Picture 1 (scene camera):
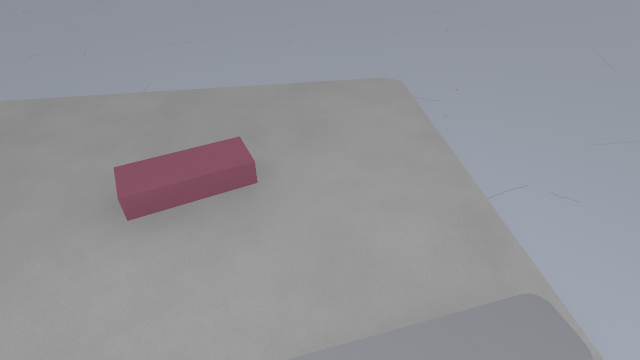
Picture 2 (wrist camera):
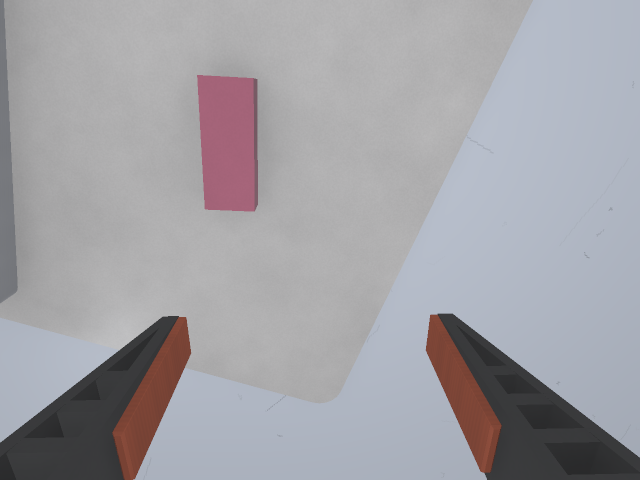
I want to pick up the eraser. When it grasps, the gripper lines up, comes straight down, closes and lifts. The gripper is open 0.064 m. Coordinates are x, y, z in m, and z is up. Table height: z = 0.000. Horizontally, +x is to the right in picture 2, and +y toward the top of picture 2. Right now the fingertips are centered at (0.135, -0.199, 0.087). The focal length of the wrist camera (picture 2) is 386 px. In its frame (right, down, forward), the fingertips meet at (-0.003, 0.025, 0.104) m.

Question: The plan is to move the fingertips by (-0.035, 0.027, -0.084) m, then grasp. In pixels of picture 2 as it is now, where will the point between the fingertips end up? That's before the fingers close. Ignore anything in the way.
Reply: (229, 173)

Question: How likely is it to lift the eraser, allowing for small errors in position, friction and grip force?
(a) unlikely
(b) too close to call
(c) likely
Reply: c
